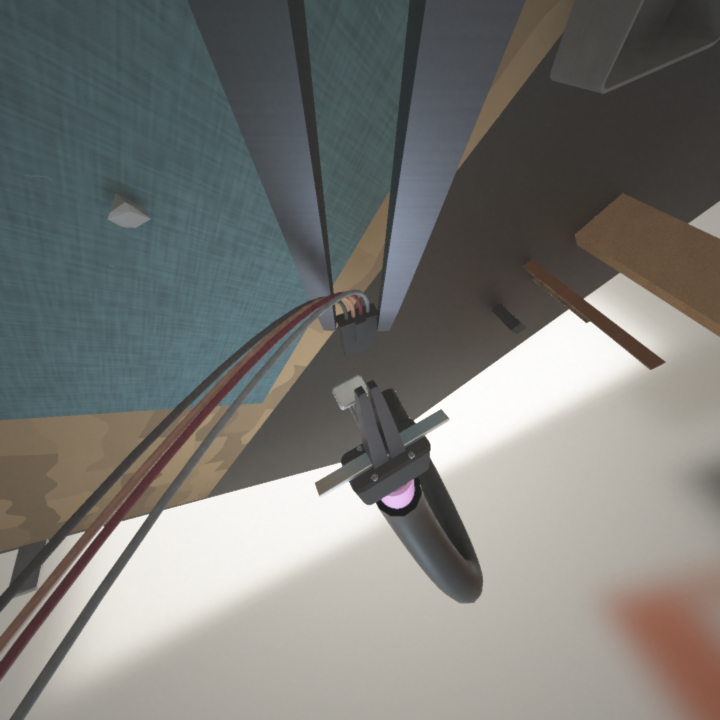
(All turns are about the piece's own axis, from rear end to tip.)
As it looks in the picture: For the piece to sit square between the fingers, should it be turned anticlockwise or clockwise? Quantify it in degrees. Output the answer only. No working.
23° clockwise
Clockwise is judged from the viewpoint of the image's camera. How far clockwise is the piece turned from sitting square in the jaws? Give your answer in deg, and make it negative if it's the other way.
-23
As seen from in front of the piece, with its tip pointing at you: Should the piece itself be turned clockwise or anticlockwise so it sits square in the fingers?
Anticlockwise
